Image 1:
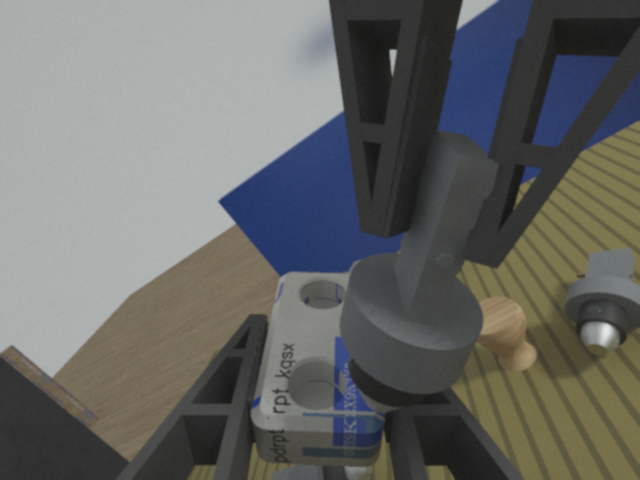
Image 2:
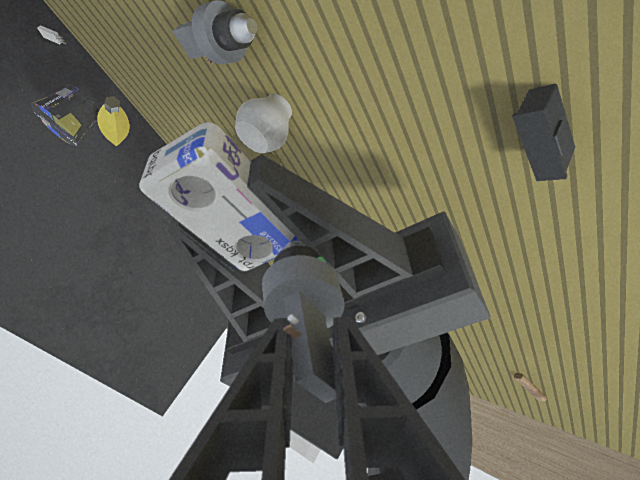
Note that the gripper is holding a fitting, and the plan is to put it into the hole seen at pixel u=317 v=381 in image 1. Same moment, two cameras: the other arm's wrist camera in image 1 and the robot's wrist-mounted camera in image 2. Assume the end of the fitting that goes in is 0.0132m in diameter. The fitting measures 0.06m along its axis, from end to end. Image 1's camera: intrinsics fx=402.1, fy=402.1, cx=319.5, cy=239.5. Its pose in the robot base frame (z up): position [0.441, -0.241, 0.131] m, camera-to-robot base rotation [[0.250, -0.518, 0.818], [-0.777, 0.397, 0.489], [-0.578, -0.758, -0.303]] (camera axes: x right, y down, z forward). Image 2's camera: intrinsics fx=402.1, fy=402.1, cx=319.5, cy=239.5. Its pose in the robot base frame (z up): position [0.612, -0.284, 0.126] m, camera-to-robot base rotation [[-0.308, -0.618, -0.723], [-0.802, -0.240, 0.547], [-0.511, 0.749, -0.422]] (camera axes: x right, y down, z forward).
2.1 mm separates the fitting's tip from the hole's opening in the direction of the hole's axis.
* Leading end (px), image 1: x=379, y=400
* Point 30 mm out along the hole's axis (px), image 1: x=315, y=285
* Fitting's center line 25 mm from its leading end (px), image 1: x=407, y=315
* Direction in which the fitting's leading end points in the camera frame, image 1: [-0.15, 0.86, 0.48]
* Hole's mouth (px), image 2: x=254, y=248
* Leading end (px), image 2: x=294, y=247
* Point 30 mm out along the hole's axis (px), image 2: x=250, y=315
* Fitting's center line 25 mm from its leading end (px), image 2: x=303, y=295
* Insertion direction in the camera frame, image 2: [-0.06, -0.75, 0.66]
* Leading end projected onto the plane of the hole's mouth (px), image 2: x=294, y=243
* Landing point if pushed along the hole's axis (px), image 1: x=378, y=405
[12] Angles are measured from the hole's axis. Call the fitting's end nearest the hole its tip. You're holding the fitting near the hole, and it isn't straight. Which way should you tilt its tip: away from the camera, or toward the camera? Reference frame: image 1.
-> away
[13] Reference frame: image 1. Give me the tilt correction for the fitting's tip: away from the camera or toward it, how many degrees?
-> Away from the camera, 4°
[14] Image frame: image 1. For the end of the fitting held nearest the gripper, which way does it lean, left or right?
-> right
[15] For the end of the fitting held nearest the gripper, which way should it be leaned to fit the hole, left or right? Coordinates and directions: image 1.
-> left
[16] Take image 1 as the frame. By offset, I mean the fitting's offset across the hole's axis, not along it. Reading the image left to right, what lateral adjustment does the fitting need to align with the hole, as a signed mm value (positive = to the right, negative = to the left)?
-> -15 mm
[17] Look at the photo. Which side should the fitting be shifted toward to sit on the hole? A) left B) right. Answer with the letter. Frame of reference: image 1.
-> A
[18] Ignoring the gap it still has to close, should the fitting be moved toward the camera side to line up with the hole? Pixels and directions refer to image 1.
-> No
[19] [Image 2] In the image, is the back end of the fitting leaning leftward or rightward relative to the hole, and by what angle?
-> Rightward, 5°
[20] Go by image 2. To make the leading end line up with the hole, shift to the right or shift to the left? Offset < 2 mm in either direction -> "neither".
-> Left
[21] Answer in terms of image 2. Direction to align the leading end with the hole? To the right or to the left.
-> Left
